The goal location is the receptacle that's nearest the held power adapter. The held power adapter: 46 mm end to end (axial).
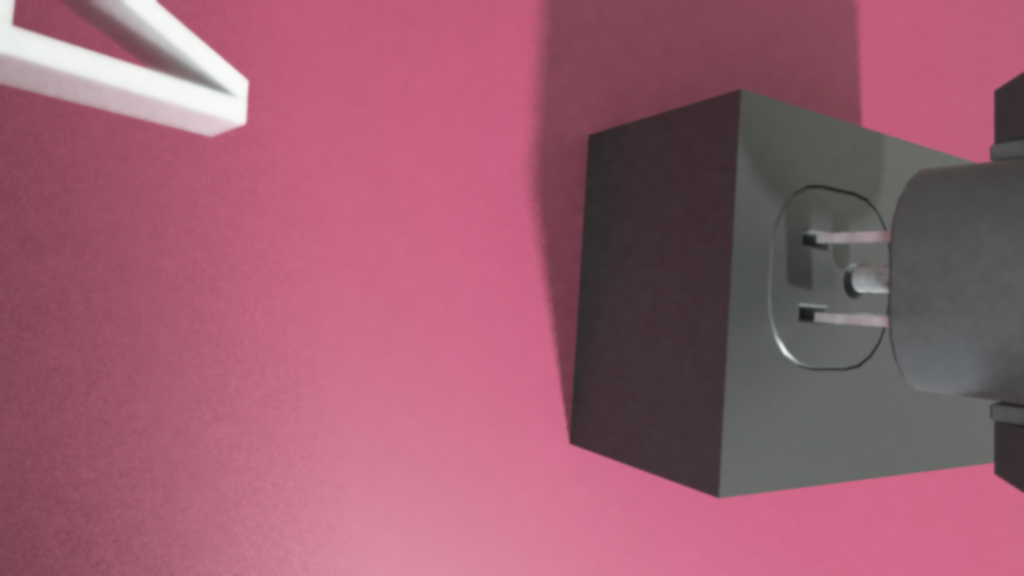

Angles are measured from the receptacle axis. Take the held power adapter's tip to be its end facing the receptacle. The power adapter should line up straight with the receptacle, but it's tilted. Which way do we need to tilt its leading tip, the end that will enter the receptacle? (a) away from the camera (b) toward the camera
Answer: a
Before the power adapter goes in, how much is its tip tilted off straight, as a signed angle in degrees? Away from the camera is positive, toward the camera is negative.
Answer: -7°
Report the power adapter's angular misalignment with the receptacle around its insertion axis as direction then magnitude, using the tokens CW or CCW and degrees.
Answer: CCW 4
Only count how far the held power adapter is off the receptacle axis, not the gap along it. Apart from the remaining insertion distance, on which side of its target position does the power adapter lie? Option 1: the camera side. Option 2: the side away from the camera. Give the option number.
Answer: 1
